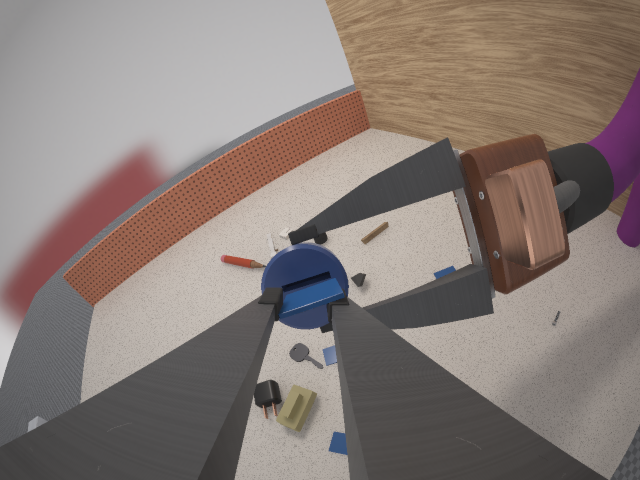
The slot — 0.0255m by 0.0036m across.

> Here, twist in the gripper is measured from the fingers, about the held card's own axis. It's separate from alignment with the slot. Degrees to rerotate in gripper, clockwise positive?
+21°

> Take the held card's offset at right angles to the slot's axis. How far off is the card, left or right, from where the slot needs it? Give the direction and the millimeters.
3.1 mm right

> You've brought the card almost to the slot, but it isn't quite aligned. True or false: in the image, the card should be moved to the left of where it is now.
True

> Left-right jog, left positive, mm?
3.1 mm

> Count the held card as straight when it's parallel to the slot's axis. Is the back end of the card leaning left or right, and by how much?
Right, 2°
